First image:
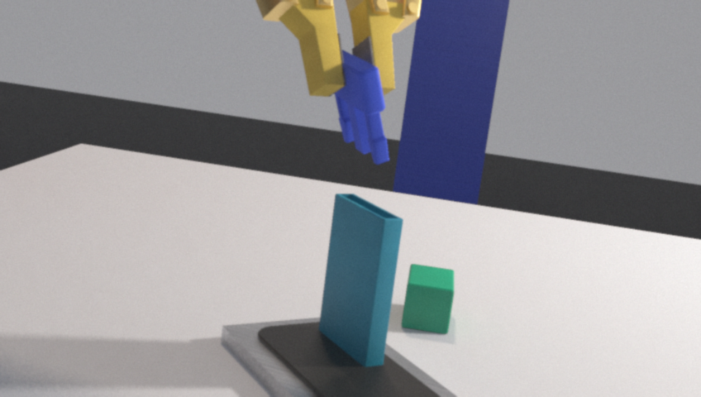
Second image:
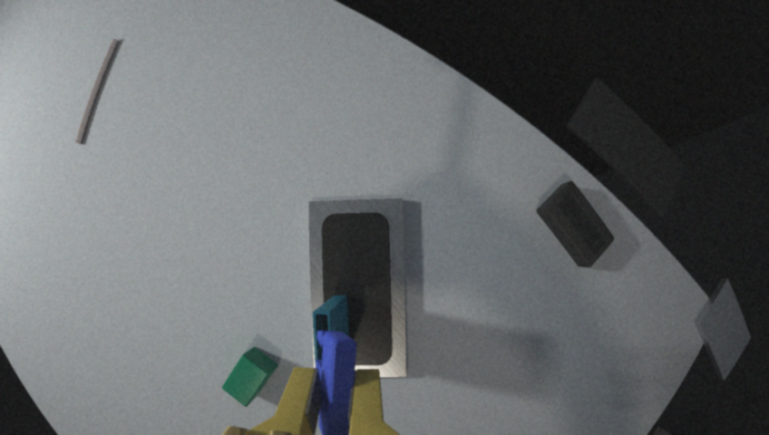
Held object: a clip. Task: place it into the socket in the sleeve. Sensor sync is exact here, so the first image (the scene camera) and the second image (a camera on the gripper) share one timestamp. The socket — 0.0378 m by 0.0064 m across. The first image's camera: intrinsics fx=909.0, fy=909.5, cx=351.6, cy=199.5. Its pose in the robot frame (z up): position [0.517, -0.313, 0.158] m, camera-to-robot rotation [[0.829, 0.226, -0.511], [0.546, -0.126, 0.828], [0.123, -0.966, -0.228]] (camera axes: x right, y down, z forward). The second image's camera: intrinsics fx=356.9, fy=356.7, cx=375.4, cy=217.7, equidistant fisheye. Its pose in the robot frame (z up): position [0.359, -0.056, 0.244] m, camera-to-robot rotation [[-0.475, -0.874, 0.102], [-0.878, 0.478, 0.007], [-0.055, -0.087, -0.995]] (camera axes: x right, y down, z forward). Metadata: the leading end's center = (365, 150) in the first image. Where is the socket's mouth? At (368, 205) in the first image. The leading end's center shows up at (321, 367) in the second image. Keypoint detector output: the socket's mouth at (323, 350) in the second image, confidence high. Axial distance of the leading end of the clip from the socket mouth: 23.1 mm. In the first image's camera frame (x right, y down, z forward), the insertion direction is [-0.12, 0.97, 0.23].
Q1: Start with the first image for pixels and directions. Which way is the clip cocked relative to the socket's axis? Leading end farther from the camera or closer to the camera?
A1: farther
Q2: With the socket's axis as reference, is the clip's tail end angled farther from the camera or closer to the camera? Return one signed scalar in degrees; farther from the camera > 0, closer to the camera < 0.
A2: -14
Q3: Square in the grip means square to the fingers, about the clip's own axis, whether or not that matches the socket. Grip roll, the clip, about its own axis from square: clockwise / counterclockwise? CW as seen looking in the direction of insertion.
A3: clockwise
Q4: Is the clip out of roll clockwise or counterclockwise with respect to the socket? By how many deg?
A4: clockwise, 6 degrees
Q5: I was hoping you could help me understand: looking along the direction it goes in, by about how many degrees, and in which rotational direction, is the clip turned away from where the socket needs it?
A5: 6° clockwise
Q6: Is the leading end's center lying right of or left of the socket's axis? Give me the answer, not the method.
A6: left
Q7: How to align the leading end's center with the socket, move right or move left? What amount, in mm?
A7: right, 3.8 mm
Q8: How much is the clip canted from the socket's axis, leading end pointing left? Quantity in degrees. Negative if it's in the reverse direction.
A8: -17
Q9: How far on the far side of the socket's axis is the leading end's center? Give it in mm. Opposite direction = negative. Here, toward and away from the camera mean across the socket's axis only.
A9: -1.0
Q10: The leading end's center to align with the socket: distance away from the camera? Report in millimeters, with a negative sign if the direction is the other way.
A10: +1.0
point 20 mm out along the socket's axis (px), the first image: (374, 158)
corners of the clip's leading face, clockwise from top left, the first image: (343, 140), (355, 136), (389, 160), (377, 164)
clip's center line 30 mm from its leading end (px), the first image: (351, 80)
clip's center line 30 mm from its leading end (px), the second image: (336, 389)
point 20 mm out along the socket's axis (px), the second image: (314, 362)
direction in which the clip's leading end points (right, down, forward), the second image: [-0.32, 0.13, 0.94]
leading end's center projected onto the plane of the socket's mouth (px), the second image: (330, 352)
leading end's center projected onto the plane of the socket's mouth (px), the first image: (358, 205)
